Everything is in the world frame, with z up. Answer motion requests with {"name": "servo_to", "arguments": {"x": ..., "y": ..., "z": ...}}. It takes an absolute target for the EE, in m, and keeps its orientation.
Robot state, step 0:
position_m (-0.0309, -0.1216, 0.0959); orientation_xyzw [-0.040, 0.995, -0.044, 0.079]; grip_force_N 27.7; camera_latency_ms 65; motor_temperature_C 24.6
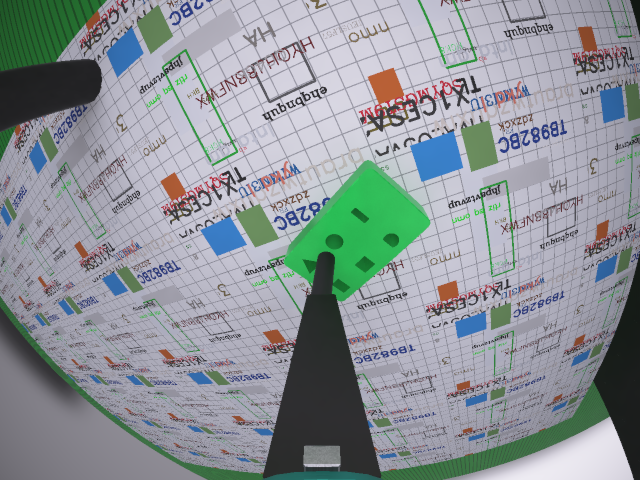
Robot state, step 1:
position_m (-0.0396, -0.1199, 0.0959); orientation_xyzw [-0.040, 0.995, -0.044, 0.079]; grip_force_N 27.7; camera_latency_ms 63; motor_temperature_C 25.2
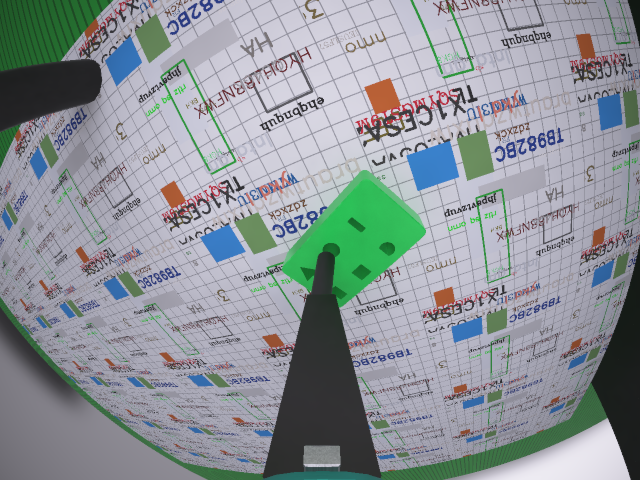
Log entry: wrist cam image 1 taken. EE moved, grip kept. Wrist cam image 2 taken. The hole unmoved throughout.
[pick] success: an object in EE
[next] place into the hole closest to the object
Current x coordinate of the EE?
-0.0396

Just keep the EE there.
{"name": "servo_to", "arguments": {"x": -0.0396, "y": -0.1199, "z": 0.0959}}

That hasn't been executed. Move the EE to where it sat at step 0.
{"name": "servo_to", "arguments": {"x": -0.0309, "y": -0.1216, "z": 0.0959}}

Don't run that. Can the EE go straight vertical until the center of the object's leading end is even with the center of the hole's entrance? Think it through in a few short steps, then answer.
Now at (-0.0396, -0.1199, 0.0959)
Move by (0.0000, 0.0000, -0.0127)
x: -0.0396 + 0.0000 = -0.0396
y: -0.1199 + 0.0000 = -0.1199
z: 0.0959 - 0.0127 = 0.0832
Final answer: {"name": "servo_to", "arguments": {"x": -0.0396, "y": -0.1199, "z": 0.0832}}
